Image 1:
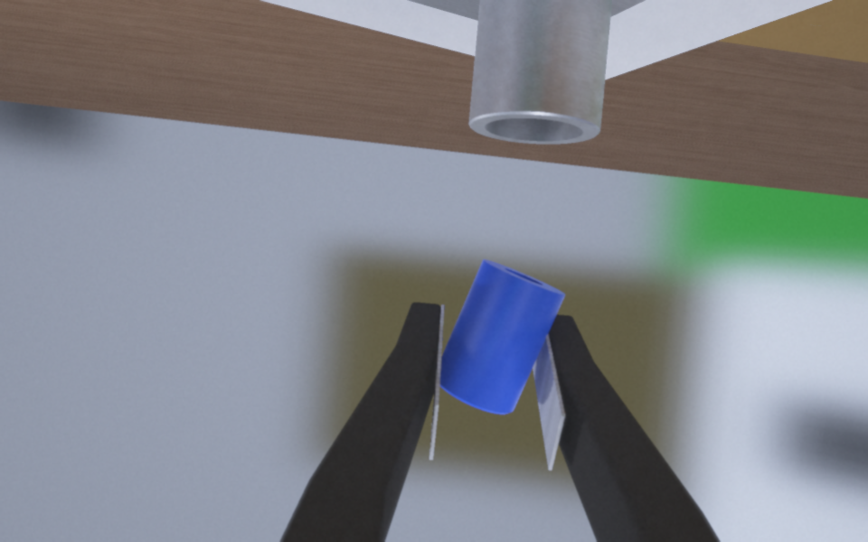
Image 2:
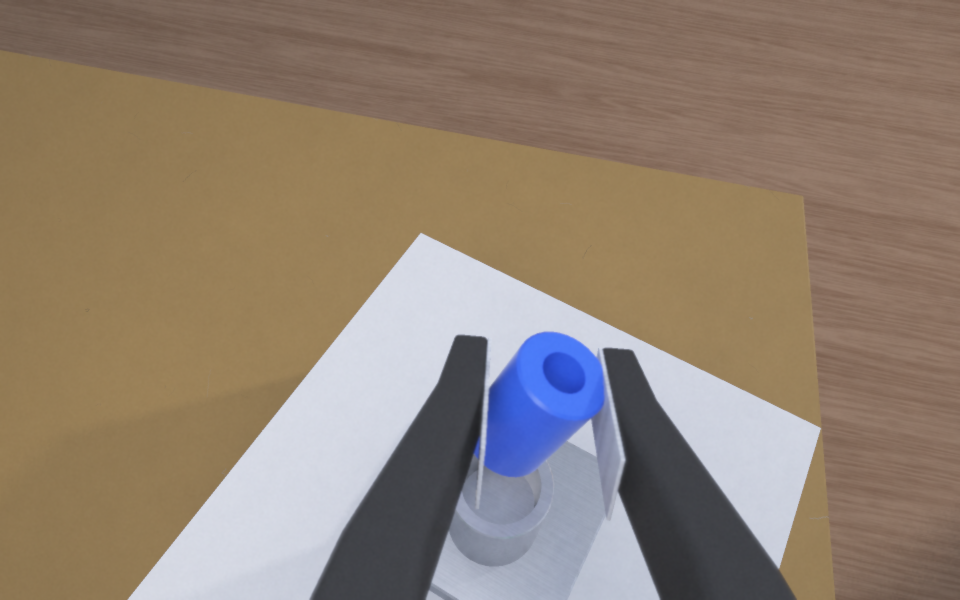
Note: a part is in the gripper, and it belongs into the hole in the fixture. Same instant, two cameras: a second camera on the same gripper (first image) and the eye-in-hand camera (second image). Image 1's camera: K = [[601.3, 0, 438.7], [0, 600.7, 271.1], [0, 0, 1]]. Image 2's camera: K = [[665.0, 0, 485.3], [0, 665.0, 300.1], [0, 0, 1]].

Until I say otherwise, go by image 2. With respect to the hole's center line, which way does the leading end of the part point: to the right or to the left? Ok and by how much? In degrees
16.3° left
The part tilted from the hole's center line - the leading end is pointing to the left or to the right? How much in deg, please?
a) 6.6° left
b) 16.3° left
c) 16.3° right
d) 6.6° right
b
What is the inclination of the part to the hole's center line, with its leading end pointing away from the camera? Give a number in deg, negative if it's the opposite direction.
-8.9
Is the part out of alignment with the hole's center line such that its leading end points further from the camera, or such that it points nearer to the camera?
nearer
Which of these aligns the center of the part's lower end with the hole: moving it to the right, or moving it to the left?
right
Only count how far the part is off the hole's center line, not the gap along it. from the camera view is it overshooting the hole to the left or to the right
to the left
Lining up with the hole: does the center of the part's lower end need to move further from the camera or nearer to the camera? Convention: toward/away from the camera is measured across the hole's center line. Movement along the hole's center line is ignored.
nearer
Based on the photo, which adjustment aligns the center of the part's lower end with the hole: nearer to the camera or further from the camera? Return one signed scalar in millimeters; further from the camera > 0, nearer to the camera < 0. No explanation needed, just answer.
-0.7
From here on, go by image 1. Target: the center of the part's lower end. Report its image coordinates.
[523, 276]
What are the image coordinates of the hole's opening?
[533, 130]
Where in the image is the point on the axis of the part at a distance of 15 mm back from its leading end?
[497, 337]
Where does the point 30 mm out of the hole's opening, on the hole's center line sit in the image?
[521, 266]
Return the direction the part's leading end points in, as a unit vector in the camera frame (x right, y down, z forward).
[0.38, -0.92, -0.12]
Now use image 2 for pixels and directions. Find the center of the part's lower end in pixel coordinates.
[507, 435]
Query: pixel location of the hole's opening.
[501, 483]
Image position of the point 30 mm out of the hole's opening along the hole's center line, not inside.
[510, 443]
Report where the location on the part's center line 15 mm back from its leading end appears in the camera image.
[534, 405]
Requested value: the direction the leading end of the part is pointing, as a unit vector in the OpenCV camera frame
[-0.36, 0.57, 0.74]
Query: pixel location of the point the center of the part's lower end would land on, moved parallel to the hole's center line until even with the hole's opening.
[497, 479]
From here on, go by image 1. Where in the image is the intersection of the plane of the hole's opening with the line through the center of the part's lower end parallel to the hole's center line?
[537, 131]
